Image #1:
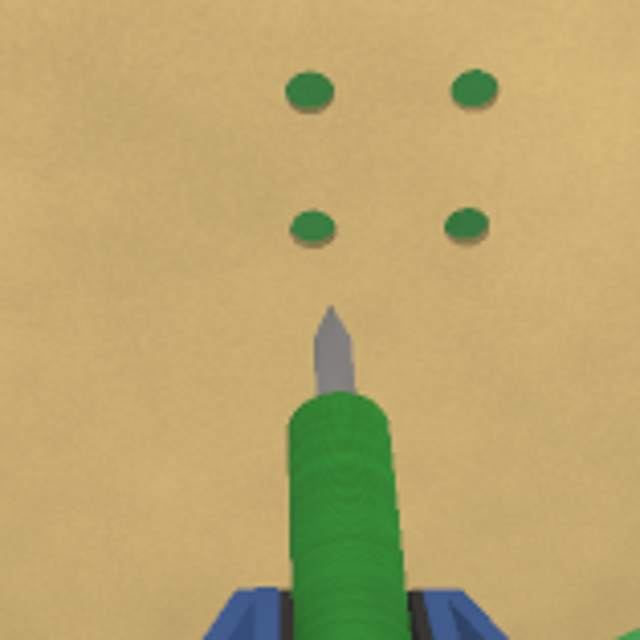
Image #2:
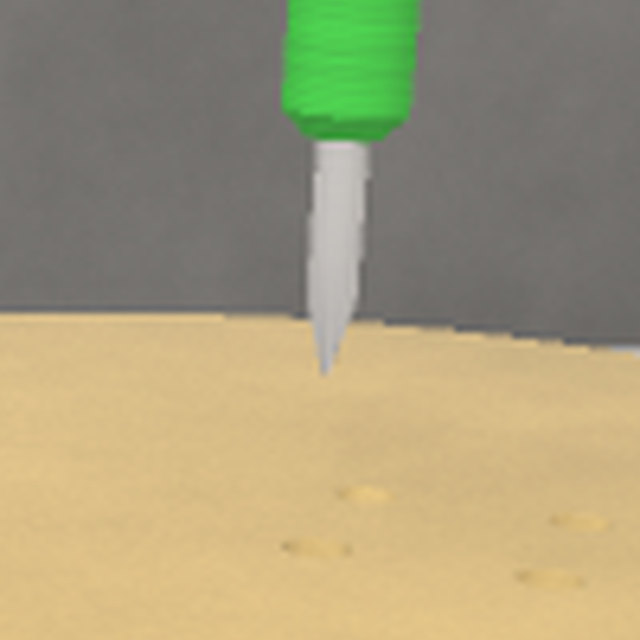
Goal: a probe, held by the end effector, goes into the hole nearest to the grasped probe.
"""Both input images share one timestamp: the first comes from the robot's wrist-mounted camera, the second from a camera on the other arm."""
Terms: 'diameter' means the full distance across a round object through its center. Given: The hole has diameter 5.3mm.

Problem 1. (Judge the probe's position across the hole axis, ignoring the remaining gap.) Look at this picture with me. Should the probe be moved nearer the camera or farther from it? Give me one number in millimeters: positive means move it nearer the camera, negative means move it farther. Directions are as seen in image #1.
+4.1 mm

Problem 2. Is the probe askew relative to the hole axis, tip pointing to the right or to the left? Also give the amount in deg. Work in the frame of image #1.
0°

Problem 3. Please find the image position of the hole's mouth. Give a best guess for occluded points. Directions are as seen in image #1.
(313, 230)

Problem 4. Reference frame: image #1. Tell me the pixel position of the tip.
(330, 308)

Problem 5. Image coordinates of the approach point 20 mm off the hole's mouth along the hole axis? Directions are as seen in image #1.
(319, 333)

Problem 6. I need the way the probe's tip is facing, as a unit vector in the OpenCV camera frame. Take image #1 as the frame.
[0.00, -0.77, 0.64]

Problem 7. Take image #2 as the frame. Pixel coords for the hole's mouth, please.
(367, 495)

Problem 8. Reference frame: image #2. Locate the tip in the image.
(325, 374)

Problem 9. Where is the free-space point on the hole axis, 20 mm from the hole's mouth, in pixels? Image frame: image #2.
(388, 254)

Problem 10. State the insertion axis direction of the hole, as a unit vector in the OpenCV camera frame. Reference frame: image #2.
[-0.05, 0.95, 0.32]

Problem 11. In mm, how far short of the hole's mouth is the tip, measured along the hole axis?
10.1 mm

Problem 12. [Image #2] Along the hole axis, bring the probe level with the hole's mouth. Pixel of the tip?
(316, 493)

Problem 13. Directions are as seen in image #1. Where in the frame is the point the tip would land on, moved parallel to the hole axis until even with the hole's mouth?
(326, 258)
